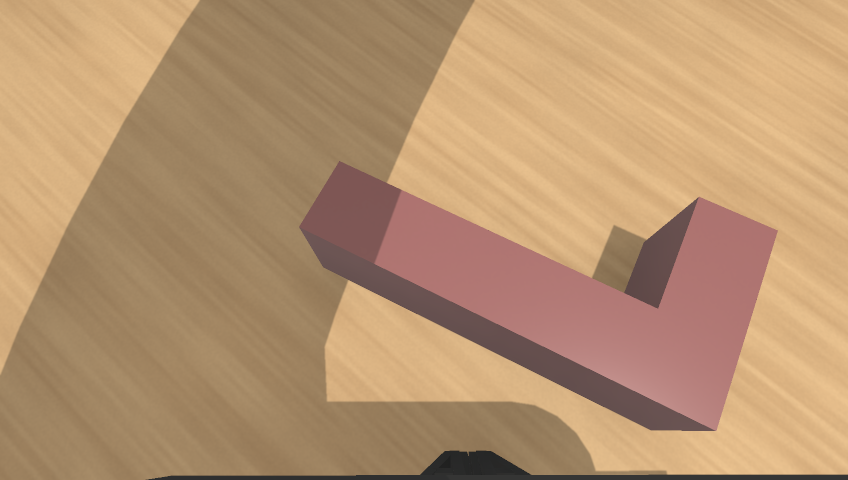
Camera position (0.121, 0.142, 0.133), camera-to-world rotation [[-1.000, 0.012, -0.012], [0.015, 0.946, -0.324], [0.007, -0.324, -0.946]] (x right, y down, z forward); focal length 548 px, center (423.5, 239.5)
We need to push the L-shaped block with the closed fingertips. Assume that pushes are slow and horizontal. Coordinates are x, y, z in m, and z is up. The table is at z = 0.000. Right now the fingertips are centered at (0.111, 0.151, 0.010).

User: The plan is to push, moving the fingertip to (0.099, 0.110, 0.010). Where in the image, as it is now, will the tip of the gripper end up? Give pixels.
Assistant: (514, 281)

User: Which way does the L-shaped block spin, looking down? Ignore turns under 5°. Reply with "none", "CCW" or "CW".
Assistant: CW
